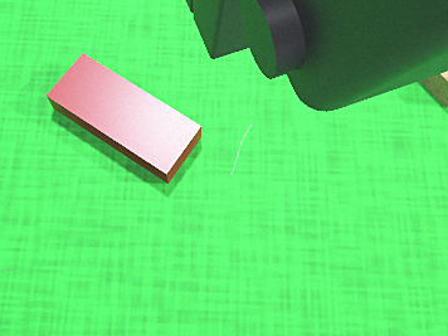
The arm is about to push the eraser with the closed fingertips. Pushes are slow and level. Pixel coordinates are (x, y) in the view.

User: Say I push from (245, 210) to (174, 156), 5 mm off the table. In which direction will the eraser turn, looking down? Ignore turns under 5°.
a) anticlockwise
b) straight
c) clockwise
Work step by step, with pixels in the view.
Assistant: In the view, it goes mostly left.
The center of mass is at (124, 117).
The push's line passes through the center of mass.
Pushing left, through the center of mass, slides it with almost no turn.
Answer: b
